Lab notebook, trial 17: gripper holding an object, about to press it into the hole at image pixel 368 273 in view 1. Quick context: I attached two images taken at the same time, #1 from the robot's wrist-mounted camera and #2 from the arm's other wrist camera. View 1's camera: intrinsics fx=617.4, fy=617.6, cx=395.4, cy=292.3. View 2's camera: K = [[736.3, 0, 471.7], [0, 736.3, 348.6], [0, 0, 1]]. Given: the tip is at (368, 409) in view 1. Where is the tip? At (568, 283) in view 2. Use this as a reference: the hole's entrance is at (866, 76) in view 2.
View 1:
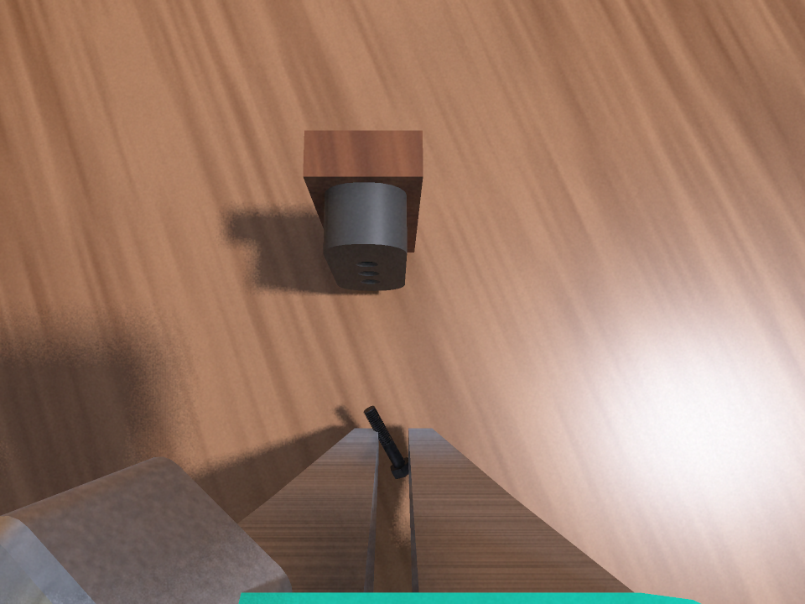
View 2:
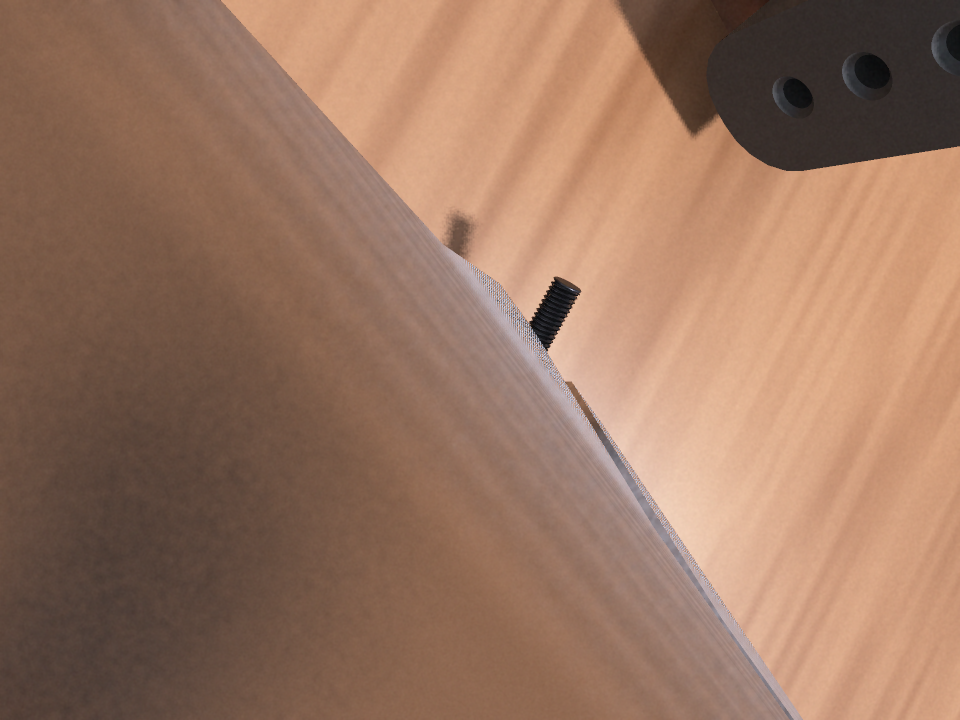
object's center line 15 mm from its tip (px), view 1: (399, 463)
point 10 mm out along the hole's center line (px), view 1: (368, 318)
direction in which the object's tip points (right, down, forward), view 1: [-0.46, -0.87, -0.16]
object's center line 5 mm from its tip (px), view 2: (542, 329)
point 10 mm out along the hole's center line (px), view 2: (790, 144)
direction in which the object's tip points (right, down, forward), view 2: [0.45, -0.85, -0.29]
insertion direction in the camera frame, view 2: [0.74, -0.64, 0.18]
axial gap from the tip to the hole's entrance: 29.5 mm
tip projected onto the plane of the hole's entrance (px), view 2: (779, 99)
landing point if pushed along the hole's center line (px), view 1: (369, 283)
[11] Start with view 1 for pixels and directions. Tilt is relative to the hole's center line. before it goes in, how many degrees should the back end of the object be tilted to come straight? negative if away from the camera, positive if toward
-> +20°
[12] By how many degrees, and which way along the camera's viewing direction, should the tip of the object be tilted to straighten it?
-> 20° away from the camera
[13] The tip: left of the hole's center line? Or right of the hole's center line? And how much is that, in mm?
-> right, 0.3 mm
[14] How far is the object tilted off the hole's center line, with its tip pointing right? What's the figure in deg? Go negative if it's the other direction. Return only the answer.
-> -28
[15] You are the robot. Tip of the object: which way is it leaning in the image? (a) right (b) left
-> b
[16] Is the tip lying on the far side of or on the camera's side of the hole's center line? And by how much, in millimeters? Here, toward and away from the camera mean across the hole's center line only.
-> far side, 10.4 mm
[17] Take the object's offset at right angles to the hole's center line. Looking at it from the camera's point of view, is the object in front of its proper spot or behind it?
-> behind
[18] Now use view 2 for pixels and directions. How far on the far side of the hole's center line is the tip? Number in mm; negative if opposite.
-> 9.7
